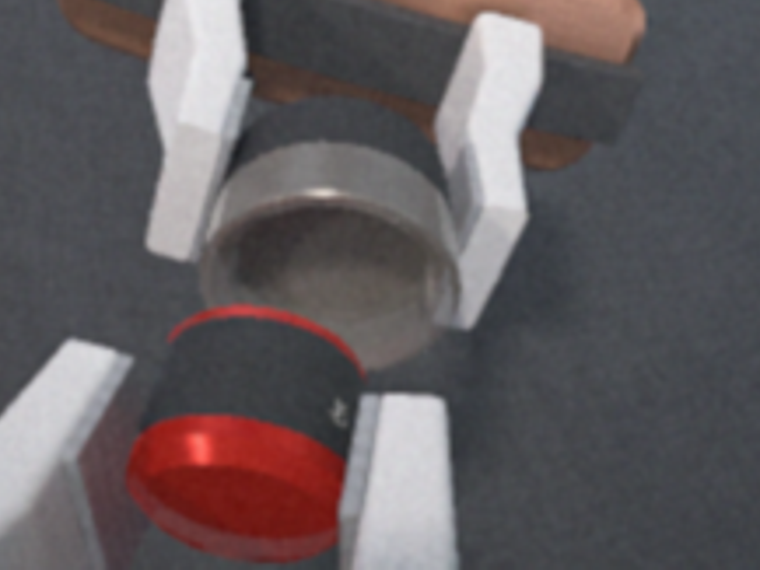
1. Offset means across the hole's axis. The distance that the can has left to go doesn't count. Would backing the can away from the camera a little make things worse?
Yes
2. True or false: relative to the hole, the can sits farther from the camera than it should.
True
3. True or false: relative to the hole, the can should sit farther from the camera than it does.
False
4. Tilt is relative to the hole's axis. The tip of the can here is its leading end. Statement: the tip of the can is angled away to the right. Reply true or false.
true
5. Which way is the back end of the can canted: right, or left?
It's canted left.
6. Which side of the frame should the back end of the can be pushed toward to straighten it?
Right
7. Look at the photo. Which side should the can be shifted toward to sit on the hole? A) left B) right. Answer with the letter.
B
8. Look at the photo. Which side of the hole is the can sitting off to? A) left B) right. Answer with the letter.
A
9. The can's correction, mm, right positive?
6.5 mm
